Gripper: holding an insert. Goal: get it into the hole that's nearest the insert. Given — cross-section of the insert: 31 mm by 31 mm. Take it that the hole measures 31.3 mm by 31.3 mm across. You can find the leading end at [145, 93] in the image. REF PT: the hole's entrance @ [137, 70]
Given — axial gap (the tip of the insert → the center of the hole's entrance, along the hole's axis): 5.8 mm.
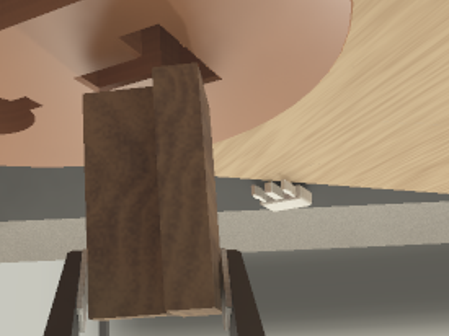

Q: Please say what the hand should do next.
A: Tilt the insert's back end 3° toward the camera, pivoting on its leading end. Twist it 21° counterclockwise, as seen from its back end. Move the insert 1.9 mm left and 1.7 mm toward the camera. Then slide it straight in.

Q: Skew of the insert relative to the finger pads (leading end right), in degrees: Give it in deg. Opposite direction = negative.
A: -3
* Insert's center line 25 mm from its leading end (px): [149, 186]
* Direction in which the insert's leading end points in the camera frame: [-0.06, -0.97, 0.22]
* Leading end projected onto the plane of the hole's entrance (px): [144, 73]
